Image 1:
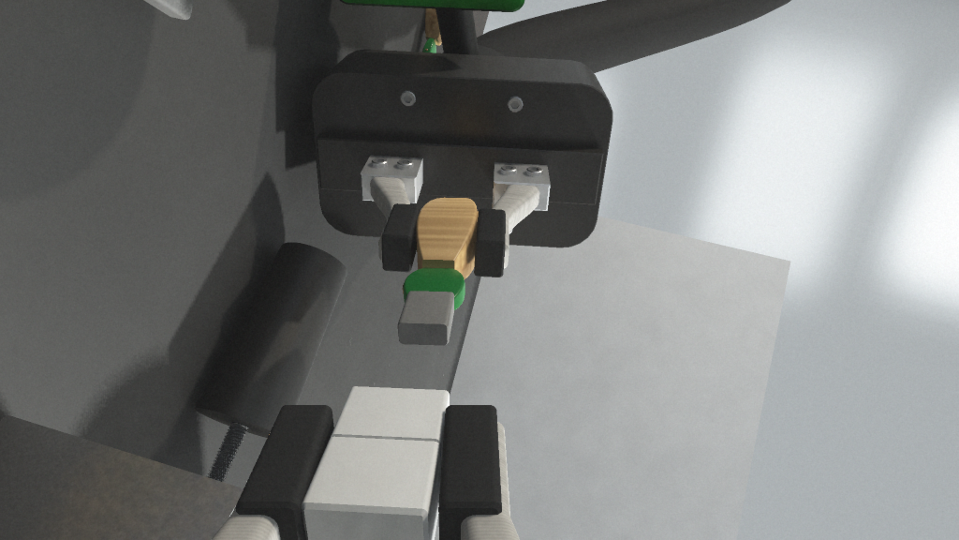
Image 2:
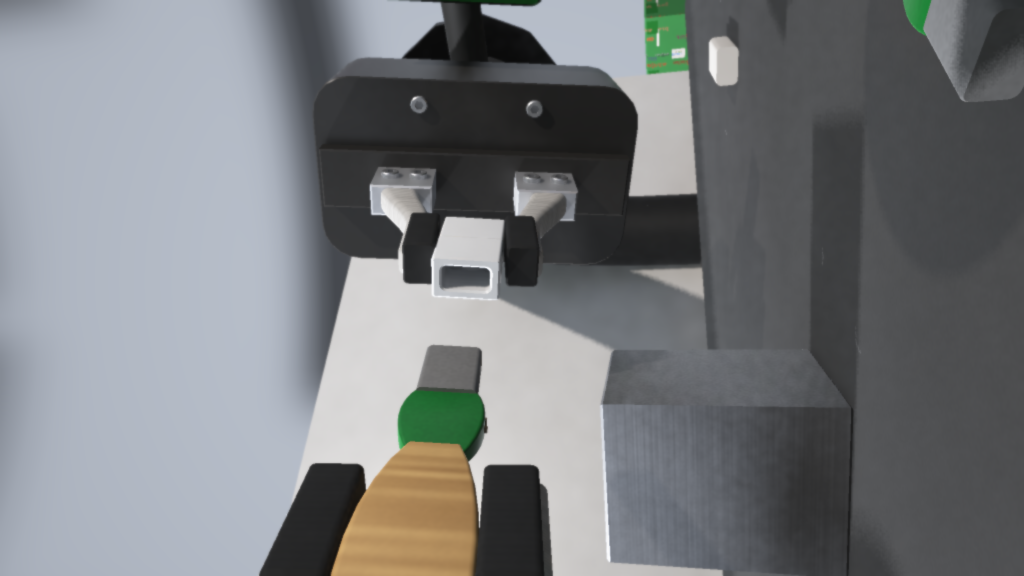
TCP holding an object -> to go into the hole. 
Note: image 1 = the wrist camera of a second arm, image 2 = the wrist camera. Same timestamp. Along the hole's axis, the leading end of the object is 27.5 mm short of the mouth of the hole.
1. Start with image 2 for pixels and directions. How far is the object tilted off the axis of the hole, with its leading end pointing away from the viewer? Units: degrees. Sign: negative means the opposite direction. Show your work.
If it were straight, the object would be seen about 34° from end-on
It's seen about 33° from end-on
Its tail end leans 34 - 33 = 1° toward the viewer, so its leading end points away from the viewer
Answer: +1
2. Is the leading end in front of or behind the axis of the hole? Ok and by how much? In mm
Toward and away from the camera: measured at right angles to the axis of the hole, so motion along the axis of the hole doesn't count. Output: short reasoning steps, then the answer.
Image 2: leading end at (454, 357), hole at (465, 279)
Image 1: leading end at (423, 334), hole at (401, 413)
Let g be the gap along the axis, d the offset away from image 2's camera, and s the offset to the right in image 2
s ≈ 1.2 mm
In image 2 it looks 14.4 mm out along the axis: 0.46 g + 0.89 d - 0.01 s = 14.4
In image 1 it looks 15.6 mm out along the axis: 0.63 g - 0.7 d - 0.34 s = 15.6
Solving: g = 27.6 mm, d = 1.9 mm
Answer: Behind, 1.9 mm
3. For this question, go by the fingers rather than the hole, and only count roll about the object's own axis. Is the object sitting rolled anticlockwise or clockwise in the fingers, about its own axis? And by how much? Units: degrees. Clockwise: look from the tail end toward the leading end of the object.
Clockwise, 3 degrees
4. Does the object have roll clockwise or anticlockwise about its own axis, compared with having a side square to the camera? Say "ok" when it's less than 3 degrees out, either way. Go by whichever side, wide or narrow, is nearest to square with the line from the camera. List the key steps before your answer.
Across its leading end, its midline runs from (428, 355) to (480, 358)
Square to the camera, that would run from (428, 352) to (480, 361)
So it's rolled about 9° anticlockwise
Answer: Anticlockwise
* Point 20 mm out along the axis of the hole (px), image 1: (421, 345)
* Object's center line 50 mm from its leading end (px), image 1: (447, 237)
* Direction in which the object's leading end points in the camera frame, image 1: [-0.06, 0.42, -0.91]
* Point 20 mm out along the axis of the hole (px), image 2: (454, 326)
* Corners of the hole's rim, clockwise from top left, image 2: (441, 265), (490, 268), (489, 292), (441, 289)
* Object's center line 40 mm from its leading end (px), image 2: (422, 526)
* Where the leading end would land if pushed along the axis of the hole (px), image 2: (469, 287)
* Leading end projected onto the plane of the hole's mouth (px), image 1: (397, 424)
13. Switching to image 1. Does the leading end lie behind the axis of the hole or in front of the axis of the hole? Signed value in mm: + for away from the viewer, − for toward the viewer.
+2.2
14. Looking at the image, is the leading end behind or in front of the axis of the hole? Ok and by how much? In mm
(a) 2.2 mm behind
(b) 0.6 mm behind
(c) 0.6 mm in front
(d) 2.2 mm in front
a
